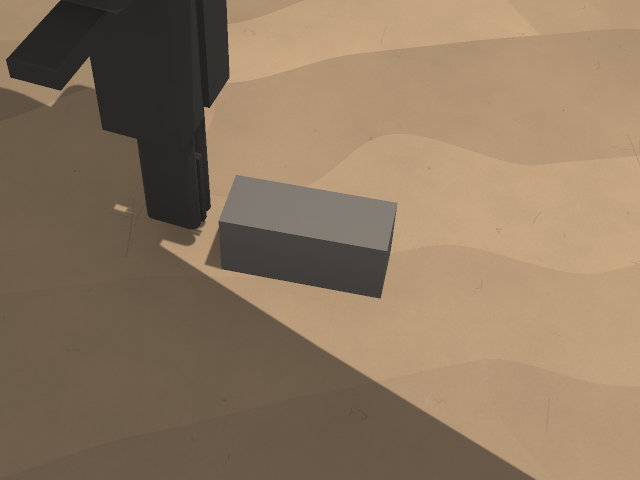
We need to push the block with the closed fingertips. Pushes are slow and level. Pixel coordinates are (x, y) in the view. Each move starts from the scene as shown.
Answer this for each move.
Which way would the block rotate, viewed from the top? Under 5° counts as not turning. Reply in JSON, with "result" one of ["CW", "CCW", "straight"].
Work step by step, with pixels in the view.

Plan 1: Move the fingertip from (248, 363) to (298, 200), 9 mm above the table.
Center of mass: (308, 236)
Looking along the push, its line passes 7 mm left of the center of mass.
Pushing on the left turns it clockwise.
Answer: {"result": "CW"}

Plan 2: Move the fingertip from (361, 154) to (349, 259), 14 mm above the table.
Center of mass: (308, 236)
Looking along the push, its line passes 15 mm left of the center of mass.
Pushing on the left turns it clockwise.
Answer: {"result": "CW"}

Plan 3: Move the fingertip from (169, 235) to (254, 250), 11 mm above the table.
Center of mass: (308, 236)
Looking along the push, its line passes 9 mm right of the center of mass.
Pushing on the right turns it counterclockwise.
Answer: {"result": "CCW"}

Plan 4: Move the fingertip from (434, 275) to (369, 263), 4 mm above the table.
Center of mass: (308, 236)
The line of the push goes through the center of mass.
That leaves almost no lever to turn it.
Answer: {"result": "straight"}

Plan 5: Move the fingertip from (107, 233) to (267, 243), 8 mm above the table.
Center of mass: (308, 236)
Looking along the push, its line passes 1 mm right of the center of mass.
That leaves almost no lever to turn it.
Answer: {"result": "straight"}

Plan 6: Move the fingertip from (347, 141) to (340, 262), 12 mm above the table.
Center of mass: (308, 236)
Looking along the push, its line passes 11 mm left of the center of mass.
Pushing on the left turns it clockwise.
Answer: {"result": "CW"}

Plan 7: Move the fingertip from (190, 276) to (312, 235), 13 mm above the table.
Center of mass: (308, 236)
The line of the push goes through the center of mass.
The fingertip meets that side 52° from head-on, so it slides along it, and the force ends up left of the center of mass.
That turns it clockwise.
Answer: {"result": "CW"}

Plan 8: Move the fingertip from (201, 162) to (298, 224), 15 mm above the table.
Center of mass: (308, 236)
The line of the push goes through the center of mass.
The fingertip meets that side 47° from head-on, so it slides along it, and the force ends up right of the center of mass.
That turns it counterclockwise.
Answer: {"result": "CCW"}
